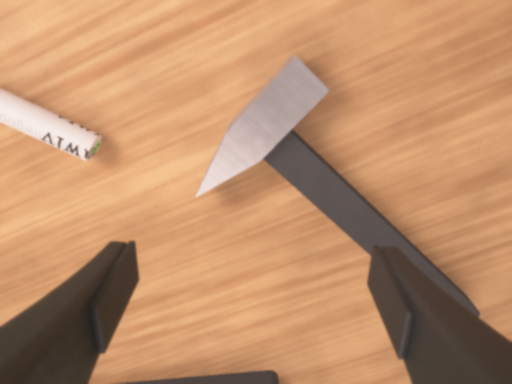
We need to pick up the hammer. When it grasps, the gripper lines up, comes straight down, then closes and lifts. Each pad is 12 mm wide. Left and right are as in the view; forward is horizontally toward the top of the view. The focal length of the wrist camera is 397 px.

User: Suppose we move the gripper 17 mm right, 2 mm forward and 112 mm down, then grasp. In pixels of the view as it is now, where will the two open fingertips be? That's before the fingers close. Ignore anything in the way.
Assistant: (230, 139) and (347, 142)

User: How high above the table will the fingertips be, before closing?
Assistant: 11 mm

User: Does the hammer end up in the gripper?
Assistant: No.
